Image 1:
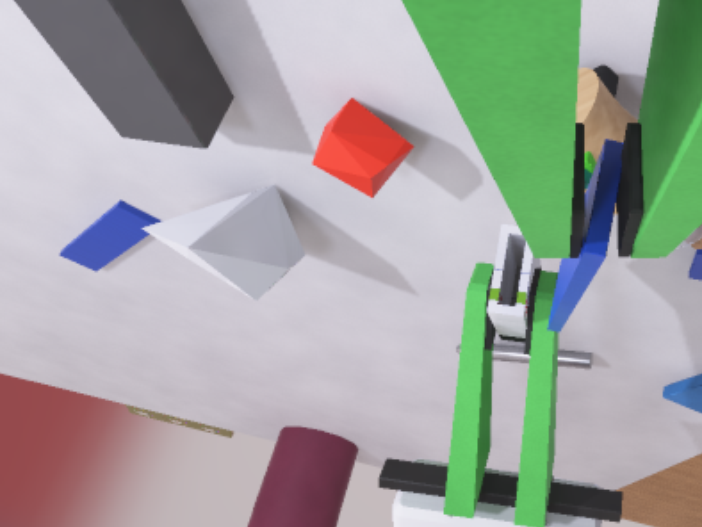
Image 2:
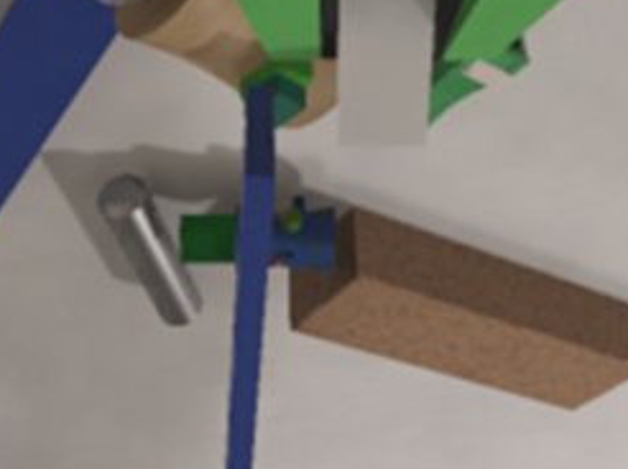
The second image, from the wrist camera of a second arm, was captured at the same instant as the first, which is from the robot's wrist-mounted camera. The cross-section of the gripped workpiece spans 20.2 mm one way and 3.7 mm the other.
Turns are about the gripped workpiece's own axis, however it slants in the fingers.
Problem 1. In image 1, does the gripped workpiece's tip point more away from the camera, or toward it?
away
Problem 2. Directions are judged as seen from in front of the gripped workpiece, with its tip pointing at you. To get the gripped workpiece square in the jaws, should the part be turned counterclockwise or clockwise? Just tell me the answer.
clockwise
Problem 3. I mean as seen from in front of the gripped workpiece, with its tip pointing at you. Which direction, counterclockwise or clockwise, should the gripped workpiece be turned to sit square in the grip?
clockwise
